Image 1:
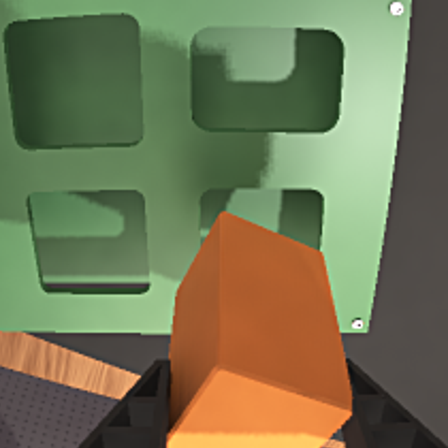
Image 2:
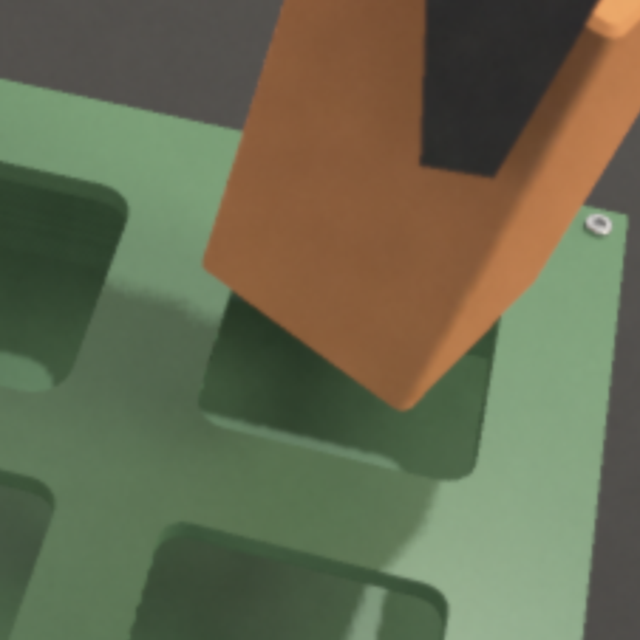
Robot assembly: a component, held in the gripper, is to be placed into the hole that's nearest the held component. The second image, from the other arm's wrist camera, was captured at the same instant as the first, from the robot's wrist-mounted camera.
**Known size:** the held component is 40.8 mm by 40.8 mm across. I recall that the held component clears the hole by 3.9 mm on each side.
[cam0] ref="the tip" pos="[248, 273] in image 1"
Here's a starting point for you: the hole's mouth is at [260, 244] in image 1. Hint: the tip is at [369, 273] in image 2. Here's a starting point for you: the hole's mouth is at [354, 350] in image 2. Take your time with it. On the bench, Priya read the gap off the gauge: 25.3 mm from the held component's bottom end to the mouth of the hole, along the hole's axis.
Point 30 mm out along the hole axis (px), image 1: [266, 284]
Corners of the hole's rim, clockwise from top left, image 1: [199, 188], [326, 189], [315, 294], [200, 295]
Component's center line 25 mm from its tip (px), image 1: [250, 319]
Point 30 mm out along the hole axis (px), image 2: [393, 227]
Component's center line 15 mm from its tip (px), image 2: [399, 208]
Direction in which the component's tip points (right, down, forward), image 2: [-0.11, 0.49, 0.86]
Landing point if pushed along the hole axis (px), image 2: [337, 374]
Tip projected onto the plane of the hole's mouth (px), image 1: [245, 240]
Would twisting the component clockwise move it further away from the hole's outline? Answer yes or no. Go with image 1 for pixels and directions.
Yes
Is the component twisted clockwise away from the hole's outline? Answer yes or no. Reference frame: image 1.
Yes
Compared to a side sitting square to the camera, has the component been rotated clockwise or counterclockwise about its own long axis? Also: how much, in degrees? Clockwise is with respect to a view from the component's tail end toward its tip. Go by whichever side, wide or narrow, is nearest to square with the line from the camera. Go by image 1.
29° clockwise
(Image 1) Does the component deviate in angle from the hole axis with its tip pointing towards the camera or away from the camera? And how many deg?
5° towards
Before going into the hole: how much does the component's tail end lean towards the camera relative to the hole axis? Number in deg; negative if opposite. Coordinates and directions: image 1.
-5
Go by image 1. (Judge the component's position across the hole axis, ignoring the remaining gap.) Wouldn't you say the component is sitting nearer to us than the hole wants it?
Yes
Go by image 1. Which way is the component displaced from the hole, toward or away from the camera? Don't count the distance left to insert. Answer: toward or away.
toward
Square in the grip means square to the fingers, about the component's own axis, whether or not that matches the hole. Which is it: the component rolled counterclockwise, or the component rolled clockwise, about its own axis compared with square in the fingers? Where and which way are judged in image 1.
Clockwise
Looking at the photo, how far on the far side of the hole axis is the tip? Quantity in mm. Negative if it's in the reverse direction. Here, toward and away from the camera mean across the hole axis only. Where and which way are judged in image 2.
-6.5
